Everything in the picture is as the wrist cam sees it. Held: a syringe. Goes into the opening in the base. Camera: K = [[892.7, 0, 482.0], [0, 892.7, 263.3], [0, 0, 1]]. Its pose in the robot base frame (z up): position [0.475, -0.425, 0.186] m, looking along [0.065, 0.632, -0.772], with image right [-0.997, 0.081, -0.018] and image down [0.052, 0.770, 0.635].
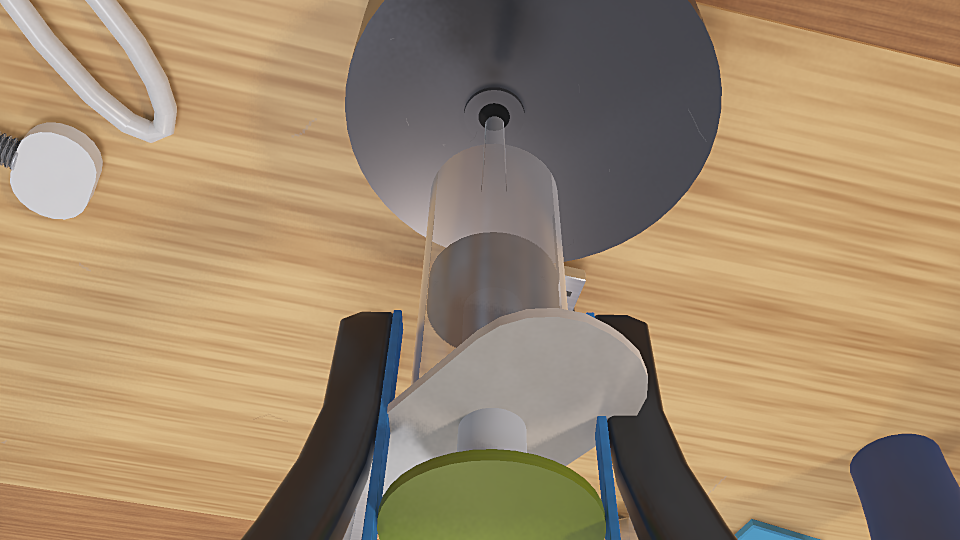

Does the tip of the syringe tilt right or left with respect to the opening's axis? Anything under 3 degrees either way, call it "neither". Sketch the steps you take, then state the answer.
Tip at [494, 124]
50 mm back along its center line: [493, 296]
If it were straight, that would be at [492, 296]
The difference has a component of 1.0 px right
At about 6.66 px/mm, that's 1.0 / 6.66 = 0.2 mm
Its rear end leans asin(0.2 / 50) = 0° that way
Final answer: neither
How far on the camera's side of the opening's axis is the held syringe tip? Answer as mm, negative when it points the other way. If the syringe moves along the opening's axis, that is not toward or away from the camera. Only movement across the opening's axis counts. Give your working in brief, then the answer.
Tip at [494, 124], opening at [494, 117]
Gap along the axis ≈ 9.2 mm
Pushed straight in, it lands at [494, 101]
Its miss has a component of 15.9 px toward the camera
Scale that way ≈ 4.35 px/mm
Offset = 15.9 / 4.35 = 3.7 mm
Final answer: 3.7
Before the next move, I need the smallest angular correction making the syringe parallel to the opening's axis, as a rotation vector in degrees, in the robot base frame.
[0, 0, 0]
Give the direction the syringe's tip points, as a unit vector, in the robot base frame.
[0.00, 0.00, -1.00]
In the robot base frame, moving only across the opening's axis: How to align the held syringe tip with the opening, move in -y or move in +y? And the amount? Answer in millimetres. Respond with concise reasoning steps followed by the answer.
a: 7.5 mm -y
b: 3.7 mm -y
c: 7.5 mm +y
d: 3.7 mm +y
Move right ≈ -0.1 mm, along [-1.00, 0.09, 0.00]
Move away from the camera ≈ 3.7 mm, along [0.09, 1.00, 0.00]
y: -0.1 × 0.09 + 3.7 × 1.0 = 3.7 mm
Final answer: d
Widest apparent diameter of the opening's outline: 32 px
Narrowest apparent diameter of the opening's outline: 27 px
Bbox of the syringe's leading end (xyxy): [485, 116, 504, 132]
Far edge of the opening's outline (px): [493, 130]
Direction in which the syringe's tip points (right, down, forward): [0.01, -0.64, 0.77]
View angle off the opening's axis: 30 degrees
